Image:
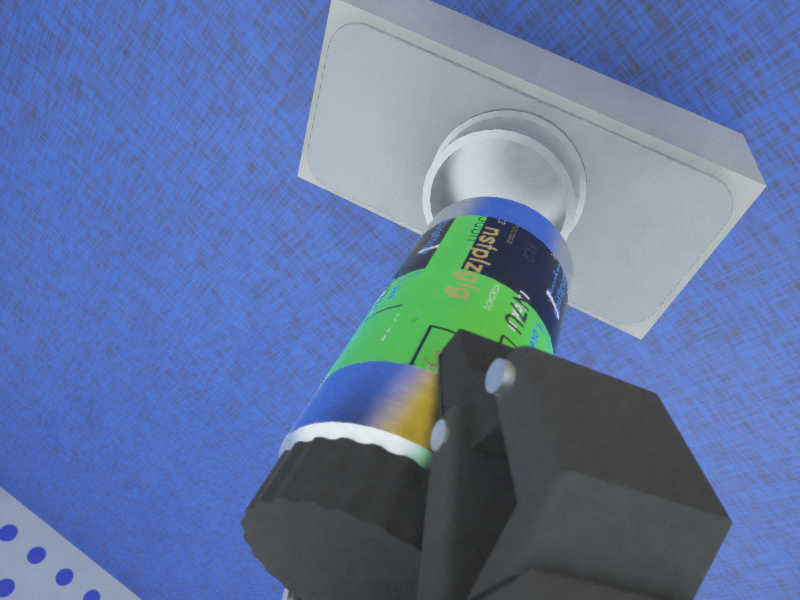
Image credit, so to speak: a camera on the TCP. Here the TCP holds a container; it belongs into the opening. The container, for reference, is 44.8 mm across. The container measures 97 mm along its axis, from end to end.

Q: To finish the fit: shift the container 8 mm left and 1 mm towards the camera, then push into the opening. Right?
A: Not yet. Swing the container's rear end 4.6 degrees towards the camera, pivoting on its leading end. Then make that move, and push it straight in.
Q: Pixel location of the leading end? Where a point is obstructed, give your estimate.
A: (494, 263)
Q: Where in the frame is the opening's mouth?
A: (495, 207)
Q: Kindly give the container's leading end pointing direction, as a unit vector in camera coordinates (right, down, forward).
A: [0.36, -0.59, 0.72]
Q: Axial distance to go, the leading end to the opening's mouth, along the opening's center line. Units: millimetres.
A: 31 mm
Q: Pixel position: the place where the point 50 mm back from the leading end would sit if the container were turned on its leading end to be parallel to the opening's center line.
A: (446, 370)
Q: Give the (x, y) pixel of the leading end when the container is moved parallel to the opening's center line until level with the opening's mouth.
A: (514, 220)
